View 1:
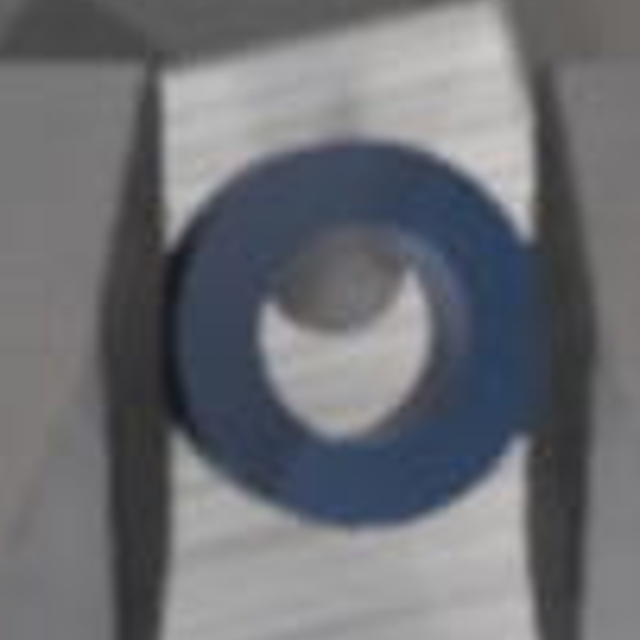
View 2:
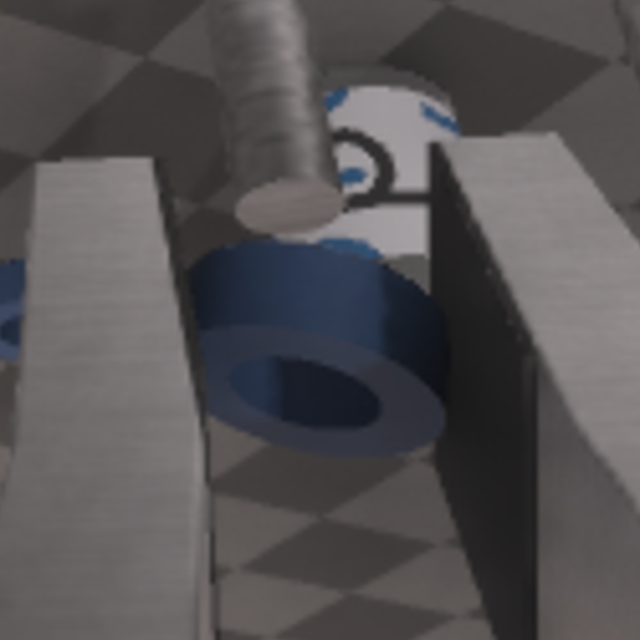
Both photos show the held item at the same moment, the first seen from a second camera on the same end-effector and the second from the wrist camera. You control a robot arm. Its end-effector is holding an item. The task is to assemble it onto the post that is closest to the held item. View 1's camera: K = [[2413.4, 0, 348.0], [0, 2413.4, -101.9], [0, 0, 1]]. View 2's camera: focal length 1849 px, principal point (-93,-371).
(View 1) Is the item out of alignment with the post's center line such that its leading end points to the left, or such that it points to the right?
left
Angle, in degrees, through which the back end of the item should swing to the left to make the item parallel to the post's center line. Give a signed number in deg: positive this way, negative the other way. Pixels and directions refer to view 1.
16
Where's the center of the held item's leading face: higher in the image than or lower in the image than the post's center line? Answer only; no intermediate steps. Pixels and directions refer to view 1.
lower
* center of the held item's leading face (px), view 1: (330,328)
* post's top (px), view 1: (332,260)
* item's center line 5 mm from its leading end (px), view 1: (362,331)
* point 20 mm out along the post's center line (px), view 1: (331,268)
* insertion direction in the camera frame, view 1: [0.00, 0.13, 0.99]
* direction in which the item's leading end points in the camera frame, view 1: [-0.28, 0.14, 0.95]
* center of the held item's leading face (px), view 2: (315,306)
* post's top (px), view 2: (290,208)
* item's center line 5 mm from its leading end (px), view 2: (305,383)
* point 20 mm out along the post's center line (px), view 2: (345,516)
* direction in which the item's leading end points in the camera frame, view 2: [0.27, -0.68, 0.68]
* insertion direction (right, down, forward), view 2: [-0.01, -0.68, 0.74]
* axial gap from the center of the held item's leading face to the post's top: 8.4 mm
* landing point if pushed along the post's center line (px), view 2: (293,185)
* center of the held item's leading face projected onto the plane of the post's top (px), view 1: (331,320)
